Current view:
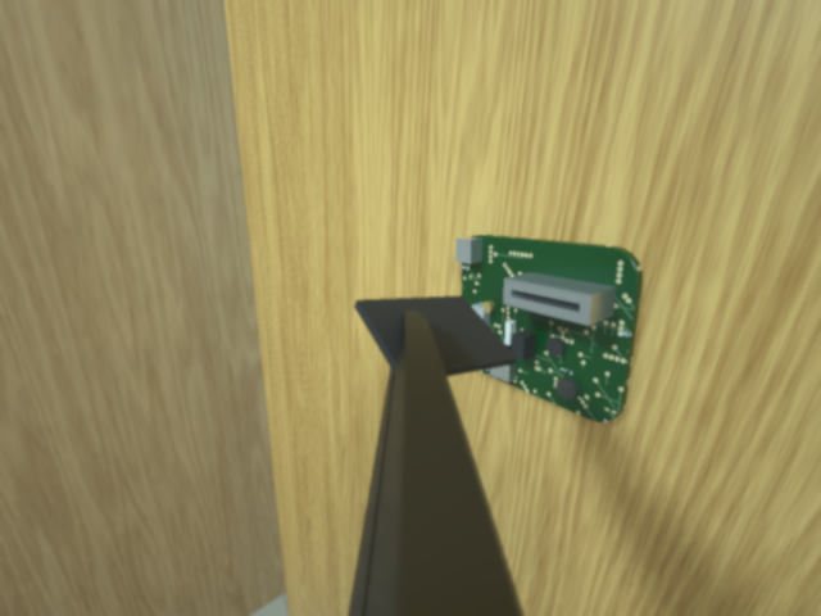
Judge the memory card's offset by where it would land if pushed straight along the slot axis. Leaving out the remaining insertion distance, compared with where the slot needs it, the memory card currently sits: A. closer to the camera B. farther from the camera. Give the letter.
A
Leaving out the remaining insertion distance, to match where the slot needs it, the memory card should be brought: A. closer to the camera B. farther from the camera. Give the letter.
B
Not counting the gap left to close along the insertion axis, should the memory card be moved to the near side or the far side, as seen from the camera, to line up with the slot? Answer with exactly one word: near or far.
far
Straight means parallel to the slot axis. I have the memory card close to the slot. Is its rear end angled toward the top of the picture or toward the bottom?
Top
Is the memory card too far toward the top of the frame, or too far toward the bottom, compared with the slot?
Too far toward the bottom
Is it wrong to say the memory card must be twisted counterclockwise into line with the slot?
No
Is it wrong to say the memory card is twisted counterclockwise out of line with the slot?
Yes
